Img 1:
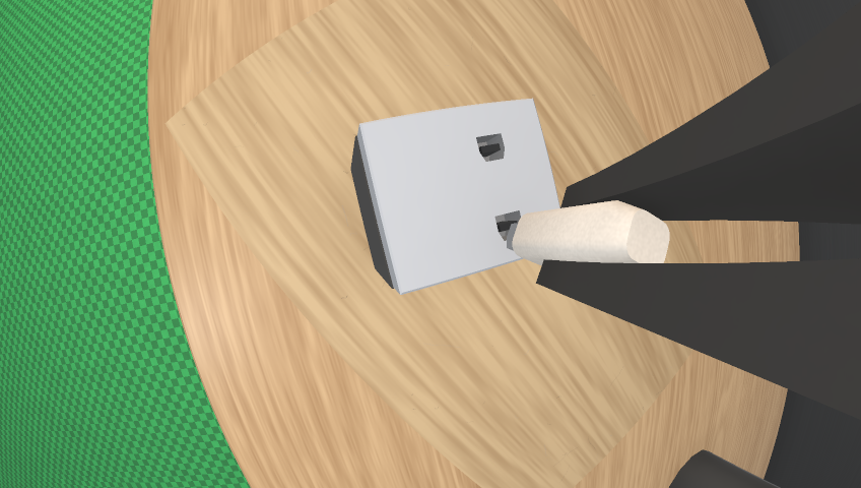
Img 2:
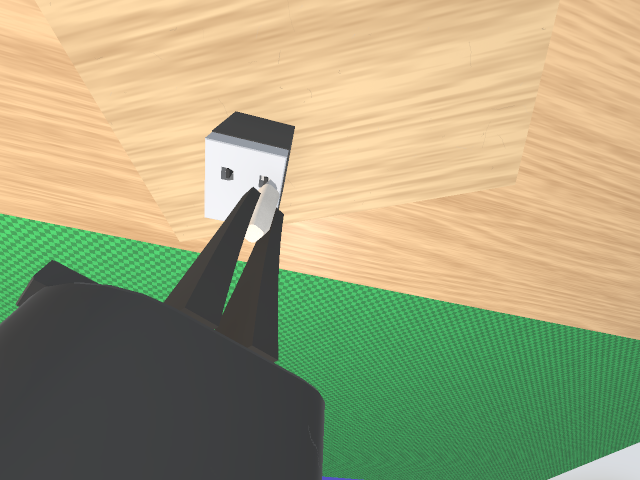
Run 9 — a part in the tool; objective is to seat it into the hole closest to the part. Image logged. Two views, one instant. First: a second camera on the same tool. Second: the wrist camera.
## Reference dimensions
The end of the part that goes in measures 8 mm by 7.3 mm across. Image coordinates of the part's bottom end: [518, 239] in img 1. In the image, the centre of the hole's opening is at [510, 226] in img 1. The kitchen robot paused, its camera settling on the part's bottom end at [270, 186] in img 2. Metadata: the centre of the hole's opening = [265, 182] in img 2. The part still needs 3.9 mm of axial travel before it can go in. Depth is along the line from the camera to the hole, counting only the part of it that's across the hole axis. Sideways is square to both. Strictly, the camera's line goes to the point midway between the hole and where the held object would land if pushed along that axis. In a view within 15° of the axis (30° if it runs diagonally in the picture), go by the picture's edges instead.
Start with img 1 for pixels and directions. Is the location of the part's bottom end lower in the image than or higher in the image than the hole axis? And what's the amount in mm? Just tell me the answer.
lower, 4 mm
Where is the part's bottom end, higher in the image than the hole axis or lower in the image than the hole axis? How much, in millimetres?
lower, 4 mm
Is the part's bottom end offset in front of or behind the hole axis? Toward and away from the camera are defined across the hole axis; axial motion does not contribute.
behind
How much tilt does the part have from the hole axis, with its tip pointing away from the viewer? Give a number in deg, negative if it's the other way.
+2.2
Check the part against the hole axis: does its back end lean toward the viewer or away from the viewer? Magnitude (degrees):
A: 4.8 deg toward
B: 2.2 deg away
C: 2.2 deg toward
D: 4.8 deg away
C
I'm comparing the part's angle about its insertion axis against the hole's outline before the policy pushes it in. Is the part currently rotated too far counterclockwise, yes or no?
No.
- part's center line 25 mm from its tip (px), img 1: [562, 240]
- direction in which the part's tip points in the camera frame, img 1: [-0.20, -0.01, 0.98]
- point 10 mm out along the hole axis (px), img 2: [262, 188]
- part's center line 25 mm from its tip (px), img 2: [263, 205]
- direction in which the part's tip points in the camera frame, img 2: [0.03, -0.59, 0.80]
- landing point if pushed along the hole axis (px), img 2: [271, 184]
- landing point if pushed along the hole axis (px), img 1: [512, 239]
